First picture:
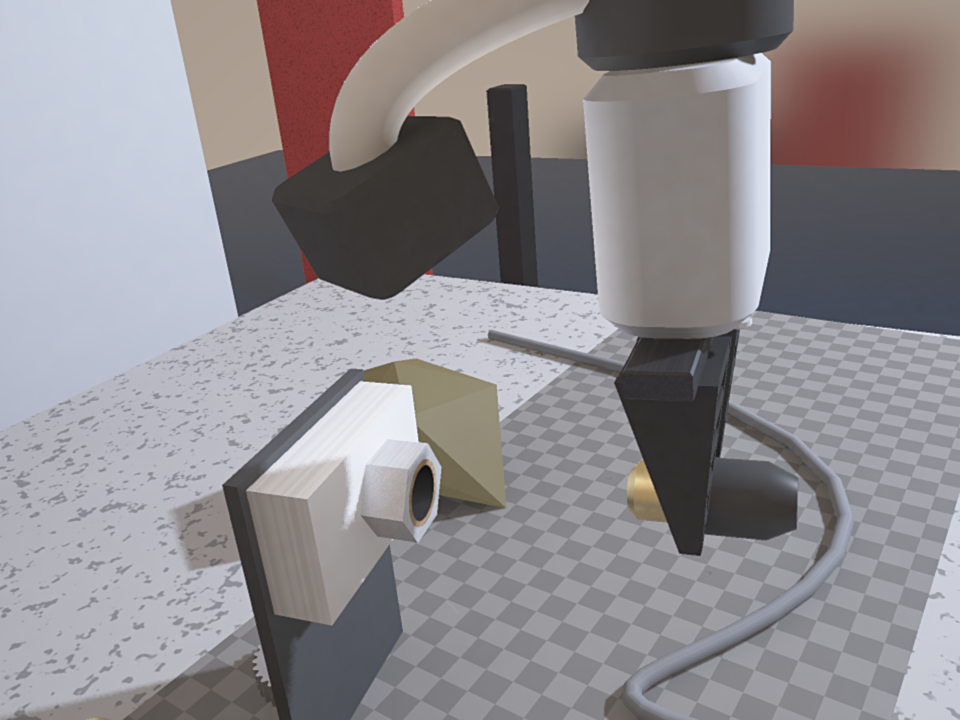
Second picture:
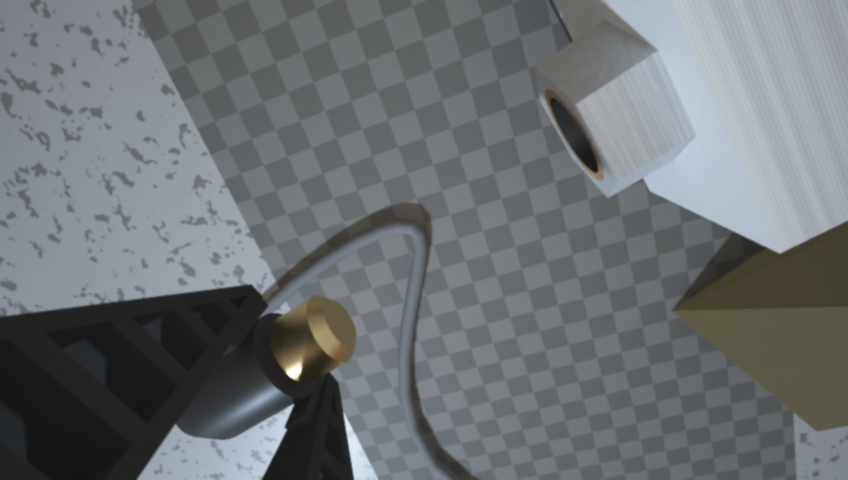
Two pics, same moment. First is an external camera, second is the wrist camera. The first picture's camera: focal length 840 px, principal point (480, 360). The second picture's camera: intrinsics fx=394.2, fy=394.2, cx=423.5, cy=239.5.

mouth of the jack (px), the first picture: (423, 492)
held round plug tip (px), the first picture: (631, 489)
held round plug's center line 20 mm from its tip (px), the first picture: (709, 495)
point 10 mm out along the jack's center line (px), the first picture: (455, 497)
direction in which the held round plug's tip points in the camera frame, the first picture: [-0.93, -0.02, 0.37]
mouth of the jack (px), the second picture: (573, 135)
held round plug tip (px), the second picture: (340, 322)
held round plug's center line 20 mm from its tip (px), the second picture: (267, 366)
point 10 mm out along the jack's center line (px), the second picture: (525, 166)
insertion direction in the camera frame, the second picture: [0.82, -0.51, -0.24]
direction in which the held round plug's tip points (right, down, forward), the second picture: [0.84, -0.52, -0.18]
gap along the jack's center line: 58.1 mm
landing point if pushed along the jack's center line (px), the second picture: (598, 167)
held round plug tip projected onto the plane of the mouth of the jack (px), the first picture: (428, 465)
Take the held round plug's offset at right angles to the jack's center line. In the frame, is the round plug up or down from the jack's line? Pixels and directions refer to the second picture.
It's down from the line in the frame.
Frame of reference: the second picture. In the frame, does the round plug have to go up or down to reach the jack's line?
It has to go up in the frame.
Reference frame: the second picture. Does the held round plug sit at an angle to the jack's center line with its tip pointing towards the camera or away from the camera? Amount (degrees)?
3° away
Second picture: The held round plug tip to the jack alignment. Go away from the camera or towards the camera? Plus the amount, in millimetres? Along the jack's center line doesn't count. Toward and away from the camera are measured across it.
3.6 mm away
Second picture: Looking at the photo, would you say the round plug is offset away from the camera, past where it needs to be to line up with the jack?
No
